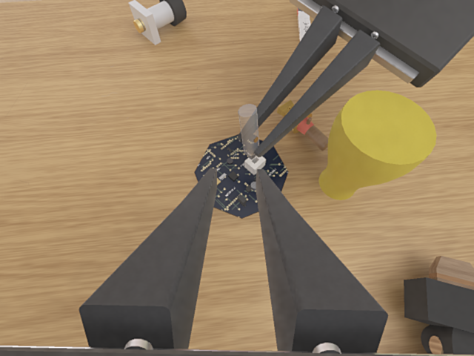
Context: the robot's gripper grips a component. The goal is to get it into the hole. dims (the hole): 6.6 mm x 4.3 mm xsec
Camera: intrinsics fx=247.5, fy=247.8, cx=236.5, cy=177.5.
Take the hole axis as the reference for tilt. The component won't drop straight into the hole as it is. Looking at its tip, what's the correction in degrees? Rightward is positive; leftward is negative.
-7°
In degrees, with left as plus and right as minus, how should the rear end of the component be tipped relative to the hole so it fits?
-7°
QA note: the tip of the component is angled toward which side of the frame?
Right
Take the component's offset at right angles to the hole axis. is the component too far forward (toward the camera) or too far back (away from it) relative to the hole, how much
too far forward, 11 mm
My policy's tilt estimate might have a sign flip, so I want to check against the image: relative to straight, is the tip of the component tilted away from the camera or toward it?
The tip is tilted toward the camera.
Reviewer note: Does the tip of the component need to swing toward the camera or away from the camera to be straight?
The tip needs to swing 7° away from the camera.
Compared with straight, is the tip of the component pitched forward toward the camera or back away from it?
The tip is pitched forward toward the camera.
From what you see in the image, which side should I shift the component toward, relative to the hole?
The right
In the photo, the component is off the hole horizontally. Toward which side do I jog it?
The right side
